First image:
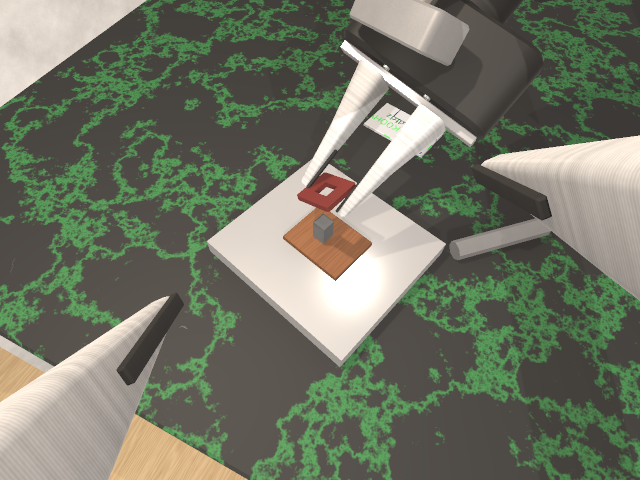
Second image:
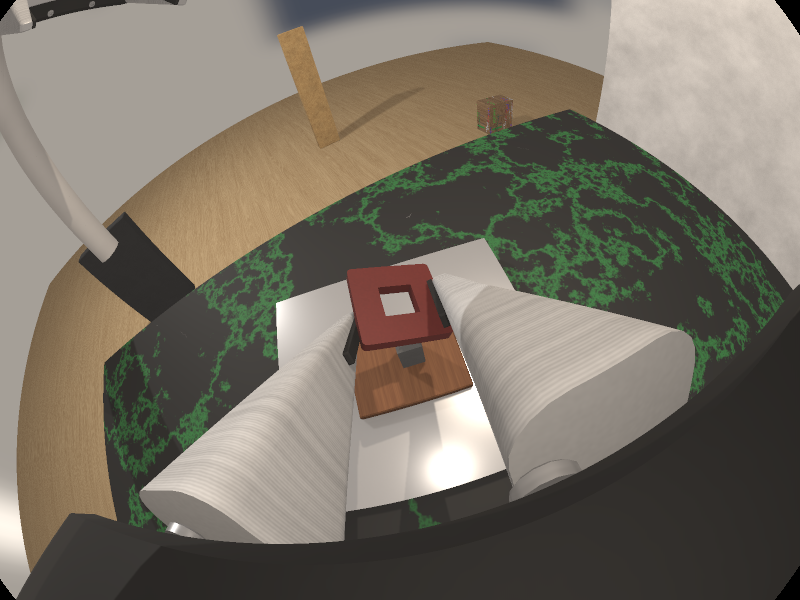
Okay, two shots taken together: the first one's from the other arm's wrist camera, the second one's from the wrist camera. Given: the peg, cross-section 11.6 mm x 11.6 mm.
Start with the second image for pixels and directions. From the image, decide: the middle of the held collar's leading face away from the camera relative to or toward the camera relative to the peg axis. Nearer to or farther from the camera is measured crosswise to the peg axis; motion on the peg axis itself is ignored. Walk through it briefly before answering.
The second image: bottom at (396, 306), peg at (405, 336)
The first image: bottom at (327, 193), peg at (323, 220)
Let g be the gap along the axis, d the offset away from the second image's camera, and s the offset to the right in the second image
s ≈ 0.3 mm
In the second image it looks 11.1 mm out along the axis: 0.45 g + 0.89 d = 11.1
In the first image it looks 19.3 mm out along the axis: 0.59 g - 0.64 d + 0.5 s = 19.3
Solving: g = 29.7 mm, d = -2.5 mm
=> toward
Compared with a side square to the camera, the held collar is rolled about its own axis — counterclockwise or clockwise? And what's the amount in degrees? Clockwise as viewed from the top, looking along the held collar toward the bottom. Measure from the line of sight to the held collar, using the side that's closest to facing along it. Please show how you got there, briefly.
Across its bottom, its midline runs from (353, 311) to (436, 302)
Square to the camera, that would run from (354, 294) to (438, 319)
So it's rolled about 28° counterclockwise
=> 28 deg counterclockwise
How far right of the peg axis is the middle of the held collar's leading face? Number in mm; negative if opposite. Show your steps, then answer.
Bottom at (396, 306), peg at (405, 336)
Gap along the axis ≈ 30.0 mm
Pushed straight on, it lands at (407, 341)
Its miss has a component of 0.7 px right
Scale that way ≈ 2.26 px/mm
Offset = 0.7 / 2.26 = 0.3 mm
=> 0.3
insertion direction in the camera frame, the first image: [-0.03, 0.55, 0.84]
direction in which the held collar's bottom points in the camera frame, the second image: [-0.17, 0.60, 0.78]
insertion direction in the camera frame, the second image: [0.17, 0.53, 0.83]
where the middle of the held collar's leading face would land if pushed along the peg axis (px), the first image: (325, 218)
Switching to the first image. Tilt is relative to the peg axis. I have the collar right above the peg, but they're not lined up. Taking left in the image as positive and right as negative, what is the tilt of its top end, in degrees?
15°
